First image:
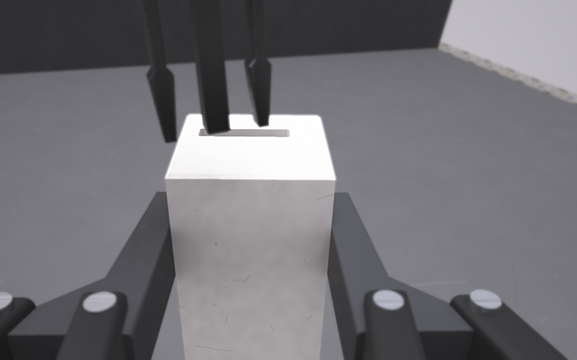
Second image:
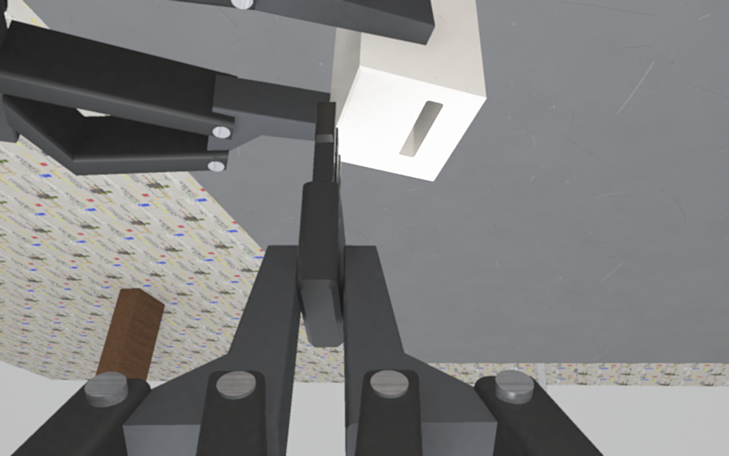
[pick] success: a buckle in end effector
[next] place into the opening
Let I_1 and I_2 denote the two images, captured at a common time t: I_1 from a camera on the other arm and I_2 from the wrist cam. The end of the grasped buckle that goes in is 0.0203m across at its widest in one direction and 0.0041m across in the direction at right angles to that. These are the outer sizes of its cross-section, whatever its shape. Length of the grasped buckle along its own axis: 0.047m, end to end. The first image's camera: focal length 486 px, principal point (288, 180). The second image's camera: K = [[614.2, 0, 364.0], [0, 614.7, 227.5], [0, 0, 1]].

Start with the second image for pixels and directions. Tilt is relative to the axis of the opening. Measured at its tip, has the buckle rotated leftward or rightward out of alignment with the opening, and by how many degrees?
Leftward, 2°
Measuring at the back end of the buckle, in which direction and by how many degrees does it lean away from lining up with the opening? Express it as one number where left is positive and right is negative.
-2°
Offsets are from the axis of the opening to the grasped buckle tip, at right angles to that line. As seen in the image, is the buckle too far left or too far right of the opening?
Too far left
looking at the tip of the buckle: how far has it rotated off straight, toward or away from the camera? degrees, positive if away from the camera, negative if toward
+3°
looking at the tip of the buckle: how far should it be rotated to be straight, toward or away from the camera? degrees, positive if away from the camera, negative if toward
-3°
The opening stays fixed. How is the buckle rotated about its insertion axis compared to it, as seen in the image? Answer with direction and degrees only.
counterclockwise 19 degrees
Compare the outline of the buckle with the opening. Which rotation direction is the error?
Counterclockwise
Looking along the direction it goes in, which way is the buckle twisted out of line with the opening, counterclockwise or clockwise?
It's twisted 19° counterclockwise out of line.
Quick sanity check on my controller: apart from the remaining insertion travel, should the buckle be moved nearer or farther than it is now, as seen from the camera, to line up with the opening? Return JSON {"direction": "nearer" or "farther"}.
{"direction": "farther"}
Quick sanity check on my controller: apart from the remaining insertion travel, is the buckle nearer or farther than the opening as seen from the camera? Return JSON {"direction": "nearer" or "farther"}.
{"direction": "nearer"}
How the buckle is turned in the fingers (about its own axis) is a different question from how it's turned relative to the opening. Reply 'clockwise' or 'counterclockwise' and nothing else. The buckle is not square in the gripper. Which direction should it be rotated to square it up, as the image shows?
clockwise
